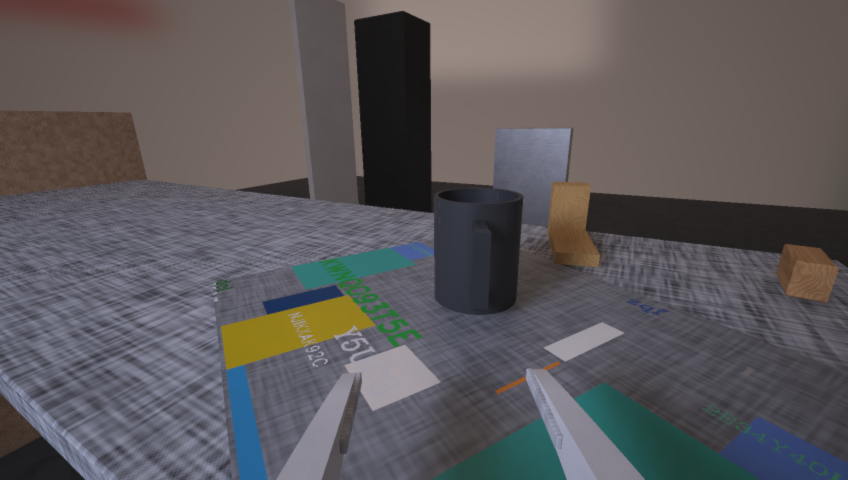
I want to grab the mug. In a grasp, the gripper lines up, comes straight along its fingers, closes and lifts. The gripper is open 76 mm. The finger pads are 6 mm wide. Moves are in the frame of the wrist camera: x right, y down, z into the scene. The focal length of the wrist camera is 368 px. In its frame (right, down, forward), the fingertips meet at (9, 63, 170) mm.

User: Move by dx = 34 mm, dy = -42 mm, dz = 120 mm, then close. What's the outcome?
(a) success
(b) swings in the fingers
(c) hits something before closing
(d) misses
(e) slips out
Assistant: a

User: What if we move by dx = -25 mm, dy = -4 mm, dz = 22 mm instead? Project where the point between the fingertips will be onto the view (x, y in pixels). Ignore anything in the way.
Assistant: (394, 352)

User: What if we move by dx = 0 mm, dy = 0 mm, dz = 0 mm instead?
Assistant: (444, 375)

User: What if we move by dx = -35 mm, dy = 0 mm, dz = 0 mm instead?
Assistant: (367, 375)

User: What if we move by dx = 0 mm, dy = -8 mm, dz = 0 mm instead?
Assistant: (444, 357)

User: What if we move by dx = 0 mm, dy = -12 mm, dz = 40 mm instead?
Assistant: (440, 328)

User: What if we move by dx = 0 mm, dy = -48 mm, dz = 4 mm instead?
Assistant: (443, 270)

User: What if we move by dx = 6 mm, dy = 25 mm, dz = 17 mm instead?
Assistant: (453, 412)

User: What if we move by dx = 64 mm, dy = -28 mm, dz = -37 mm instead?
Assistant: (627, 335)
